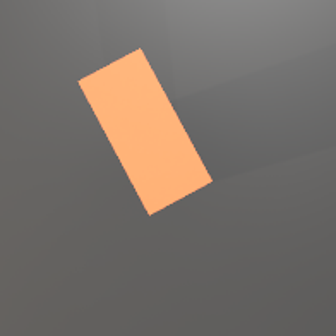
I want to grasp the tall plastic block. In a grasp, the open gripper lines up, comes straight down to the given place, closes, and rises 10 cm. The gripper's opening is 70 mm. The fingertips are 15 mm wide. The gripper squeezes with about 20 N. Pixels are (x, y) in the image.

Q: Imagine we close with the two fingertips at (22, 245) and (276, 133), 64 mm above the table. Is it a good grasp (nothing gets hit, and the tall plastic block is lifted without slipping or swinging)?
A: Yes.
